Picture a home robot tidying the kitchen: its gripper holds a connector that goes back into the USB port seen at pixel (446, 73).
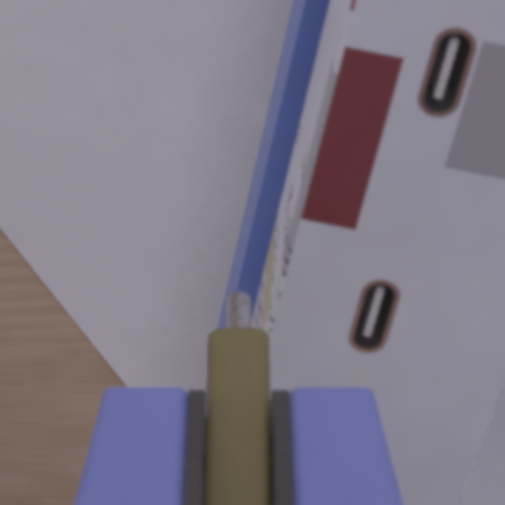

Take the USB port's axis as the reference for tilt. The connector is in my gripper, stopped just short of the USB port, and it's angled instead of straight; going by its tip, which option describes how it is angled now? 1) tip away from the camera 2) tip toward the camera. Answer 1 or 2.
2
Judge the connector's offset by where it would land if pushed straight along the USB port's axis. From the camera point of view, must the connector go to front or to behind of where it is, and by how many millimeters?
To front, 27 mm
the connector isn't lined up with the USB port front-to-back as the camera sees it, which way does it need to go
forward, toward the camera
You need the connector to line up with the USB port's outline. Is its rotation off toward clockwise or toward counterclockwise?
It's off toward counterclockwise.
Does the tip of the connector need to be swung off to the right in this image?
Yes.
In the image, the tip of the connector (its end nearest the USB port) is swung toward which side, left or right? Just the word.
left
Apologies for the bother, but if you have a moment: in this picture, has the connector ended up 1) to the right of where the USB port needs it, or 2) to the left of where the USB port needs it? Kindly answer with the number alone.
2
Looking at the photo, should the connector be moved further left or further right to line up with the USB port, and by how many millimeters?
Further right, 21 mm
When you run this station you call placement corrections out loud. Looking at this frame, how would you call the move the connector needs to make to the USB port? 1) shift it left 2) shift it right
2
